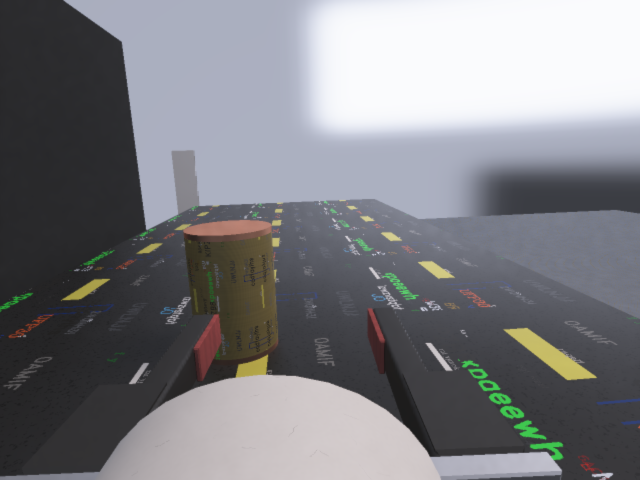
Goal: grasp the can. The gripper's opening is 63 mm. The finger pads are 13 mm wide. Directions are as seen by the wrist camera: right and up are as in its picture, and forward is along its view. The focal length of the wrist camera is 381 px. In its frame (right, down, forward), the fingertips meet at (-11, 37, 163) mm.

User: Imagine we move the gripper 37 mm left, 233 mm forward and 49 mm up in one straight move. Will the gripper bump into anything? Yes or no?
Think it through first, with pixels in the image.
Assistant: Path of the gripper's tip: (294, 325) to (273, 228)
Height above the table: 96 mm to 96 mm
After 139 mm, a finger hits the can at (222, 246).
Answer: Yes
